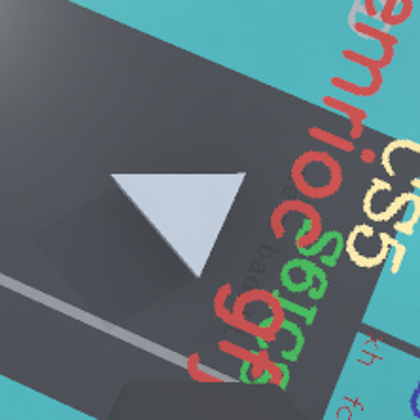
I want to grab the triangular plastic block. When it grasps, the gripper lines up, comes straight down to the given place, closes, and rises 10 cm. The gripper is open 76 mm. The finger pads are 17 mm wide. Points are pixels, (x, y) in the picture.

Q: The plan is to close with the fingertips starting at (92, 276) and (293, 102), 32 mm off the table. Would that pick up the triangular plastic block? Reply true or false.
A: false
